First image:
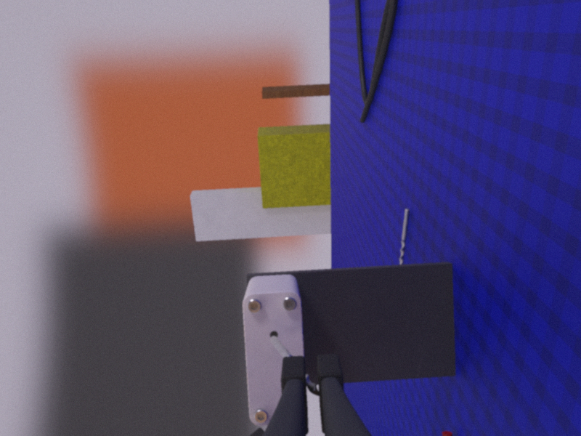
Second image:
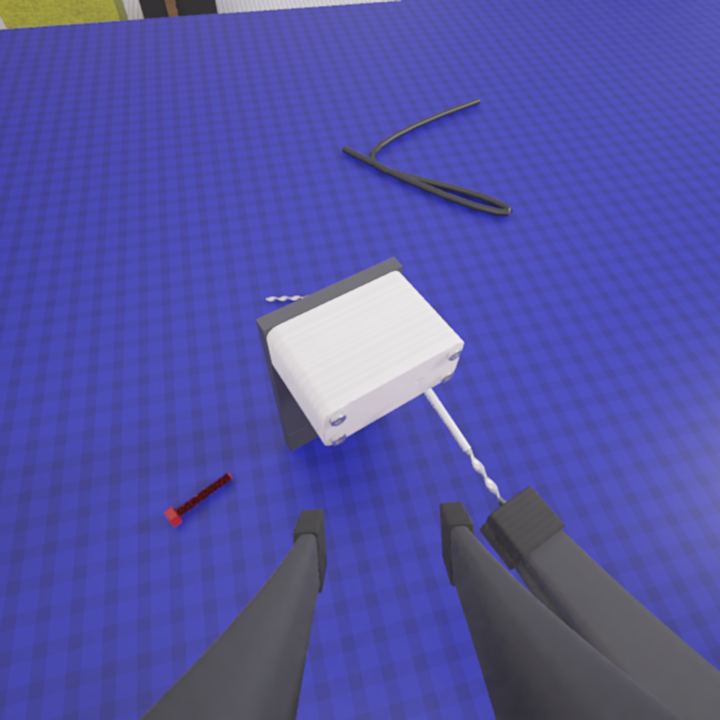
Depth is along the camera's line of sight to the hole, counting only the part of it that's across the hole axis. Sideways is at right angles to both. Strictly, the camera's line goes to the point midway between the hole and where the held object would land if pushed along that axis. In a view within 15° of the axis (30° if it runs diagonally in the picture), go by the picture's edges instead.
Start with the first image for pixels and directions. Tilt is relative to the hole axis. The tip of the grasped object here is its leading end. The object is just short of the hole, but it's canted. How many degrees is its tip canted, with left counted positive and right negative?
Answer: +14°
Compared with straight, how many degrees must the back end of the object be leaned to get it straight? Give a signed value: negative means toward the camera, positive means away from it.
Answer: +2°
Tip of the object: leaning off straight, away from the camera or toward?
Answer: Away
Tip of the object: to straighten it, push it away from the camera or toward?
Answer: Toward
